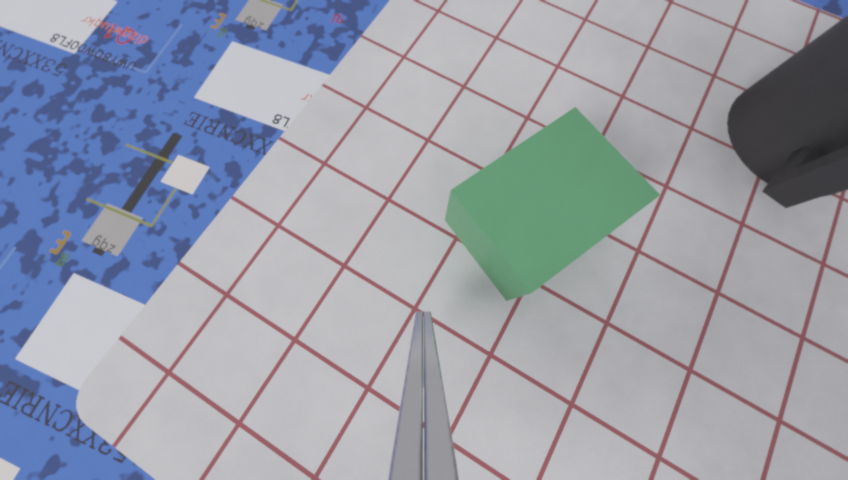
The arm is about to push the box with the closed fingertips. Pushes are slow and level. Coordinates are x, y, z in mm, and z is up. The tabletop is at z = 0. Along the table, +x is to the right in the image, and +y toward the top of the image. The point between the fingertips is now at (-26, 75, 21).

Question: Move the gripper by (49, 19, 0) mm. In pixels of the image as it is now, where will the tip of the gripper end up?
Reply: (539, 274)

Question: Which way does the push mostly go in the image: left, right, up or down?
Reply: right

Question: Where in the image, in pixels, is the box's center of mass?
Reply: (539, 209)

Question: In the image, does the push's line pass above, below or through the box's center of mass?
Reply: Below it

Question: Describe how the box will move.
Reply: It slides, and turns counterclockwise by about 15° (seen from above).

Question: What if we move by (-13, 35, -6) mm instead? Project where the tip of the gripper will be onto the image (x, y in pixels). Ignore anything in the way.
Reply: (394, 241)

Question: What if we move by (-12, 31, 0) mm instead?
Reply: (394, 248)

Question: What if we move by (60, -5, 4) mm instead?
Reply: (576, 334)

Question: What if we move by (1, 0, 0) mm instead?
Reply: (425, 322)

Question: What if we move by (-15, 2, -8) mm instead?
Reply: (387, 318)
